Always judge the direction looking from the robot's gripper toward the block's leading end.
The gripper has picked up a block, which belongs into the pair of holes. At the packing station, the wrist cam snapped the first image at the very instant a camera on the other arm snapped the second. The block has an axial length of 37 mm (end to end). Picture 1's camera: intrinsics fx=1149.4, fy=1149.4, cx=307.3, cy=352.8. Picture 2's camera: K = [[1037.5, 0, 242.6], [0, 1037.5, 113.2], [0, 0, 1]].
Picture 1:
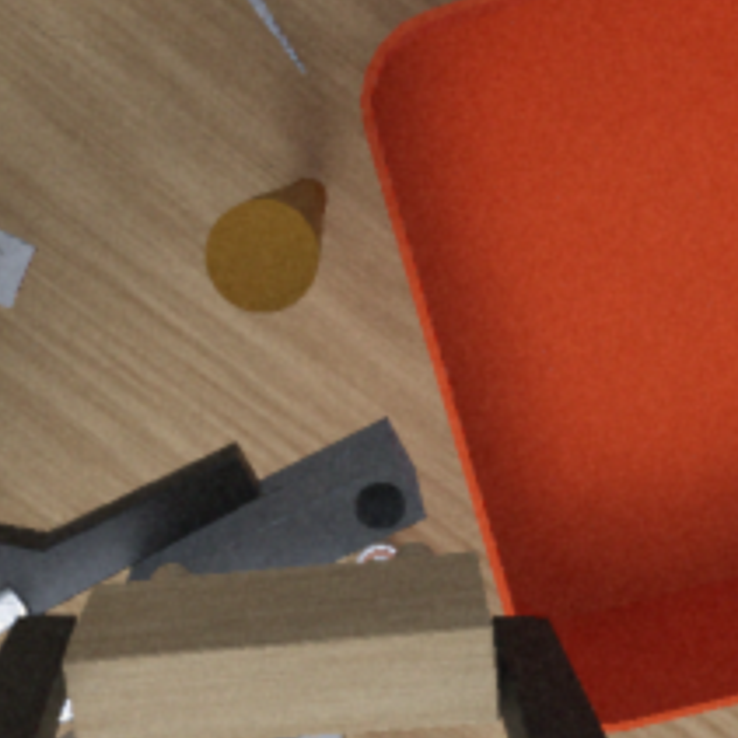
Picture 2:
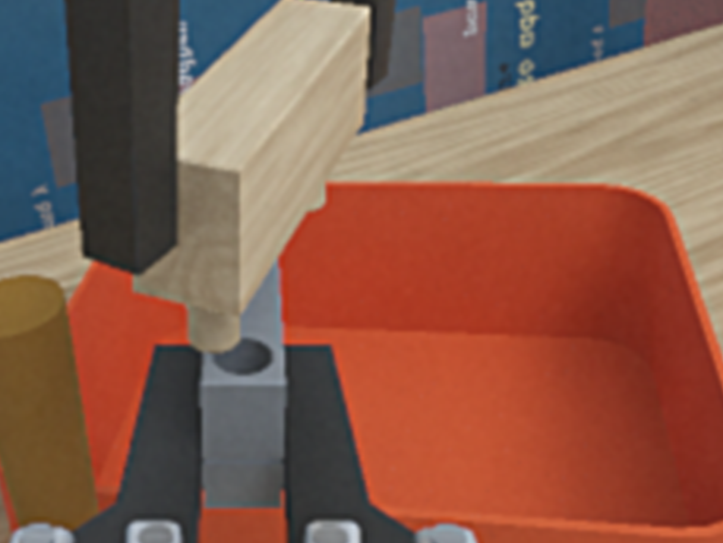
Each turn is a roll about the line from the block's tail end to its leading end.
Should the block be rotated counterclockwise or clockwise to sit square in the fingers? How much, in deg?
Clockwise, 7.9°
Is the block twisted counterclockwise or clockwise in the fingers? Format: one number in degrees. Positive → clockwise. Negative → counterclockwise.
-7.9
